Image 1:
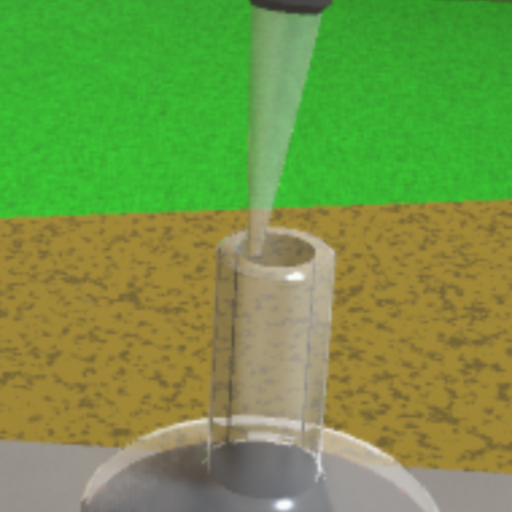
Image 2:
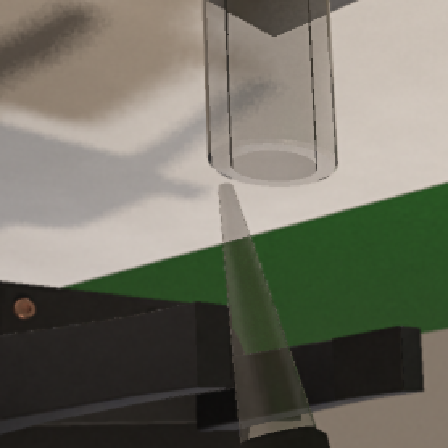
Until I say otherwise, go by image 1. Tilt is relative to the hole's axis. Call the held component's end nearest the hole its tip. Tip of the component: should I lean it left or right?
Right.
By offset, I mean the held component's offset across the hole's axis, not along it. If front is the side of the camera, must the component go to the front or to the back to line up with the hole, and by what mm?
To the back, 4.6 mm.
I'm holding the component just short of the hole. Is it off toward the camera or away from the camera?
It's off toward the camera.
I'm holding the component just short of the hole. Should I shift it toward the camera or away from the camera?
I should shift it away from the camera.
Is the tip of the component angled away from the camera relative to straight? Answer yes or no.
no
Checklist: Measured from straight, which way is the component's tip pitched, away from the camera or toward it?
The tip is pitched 9° toward the camera.
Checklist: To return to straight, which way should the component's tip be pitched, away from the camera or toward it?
The tip should be pitched 9° away from the camera.
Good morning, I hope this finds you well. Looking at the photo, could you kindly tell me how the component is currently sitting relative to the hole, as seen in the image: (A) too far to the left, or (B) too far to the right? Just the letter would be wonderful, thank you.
A
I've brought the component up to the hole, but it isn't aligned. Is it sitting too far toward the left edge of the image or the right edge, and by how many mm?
The left edge, 2.3 mm
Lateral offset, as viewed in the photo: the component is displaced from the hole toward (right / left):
Left
